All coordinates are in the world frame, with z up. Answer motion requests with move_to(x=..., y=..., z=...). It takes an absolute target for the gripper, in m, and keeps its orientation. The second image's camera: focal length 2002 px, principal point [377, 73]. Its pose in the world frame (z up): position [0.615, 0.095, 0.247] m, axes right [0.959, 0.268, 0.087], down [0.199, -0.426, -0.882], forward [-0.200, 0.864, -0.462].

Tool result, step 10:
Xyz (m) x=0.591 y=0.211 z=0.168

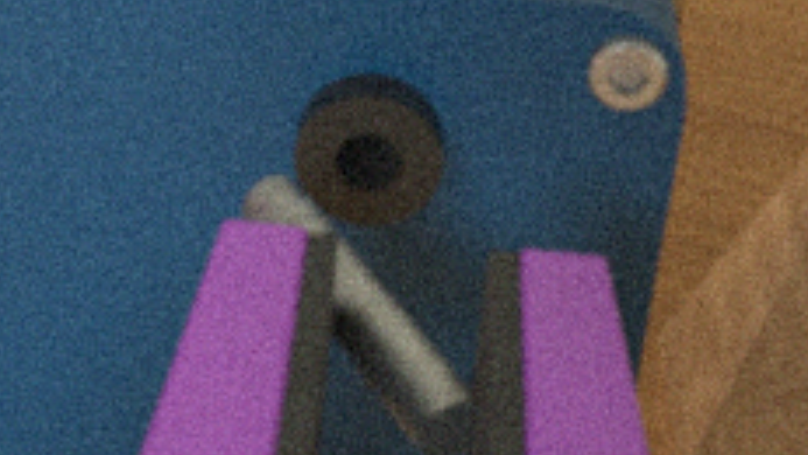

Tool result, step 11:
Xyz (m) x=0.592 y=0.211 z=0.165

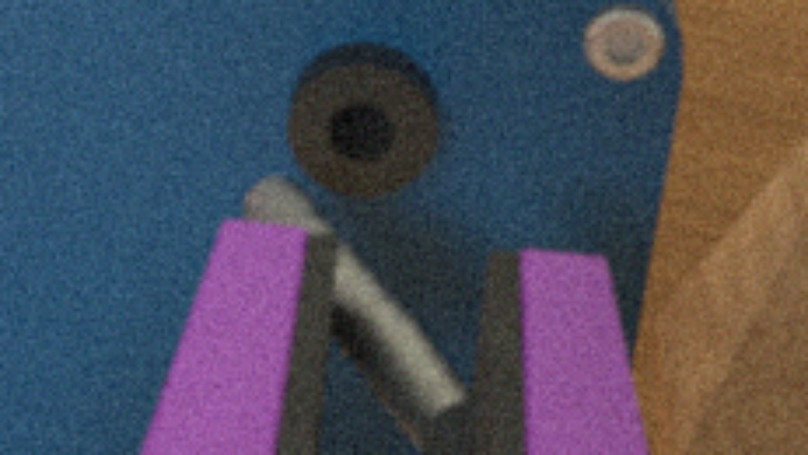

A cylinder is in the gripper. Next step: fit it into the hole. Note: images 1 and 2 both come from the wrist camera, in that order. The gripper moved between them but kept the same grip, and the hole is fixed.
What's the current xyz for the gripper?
x=0.592 y=0.211 z=0.165
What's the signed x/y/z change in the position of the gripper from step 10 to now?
x=0.001 y=0.000 z=-0.003
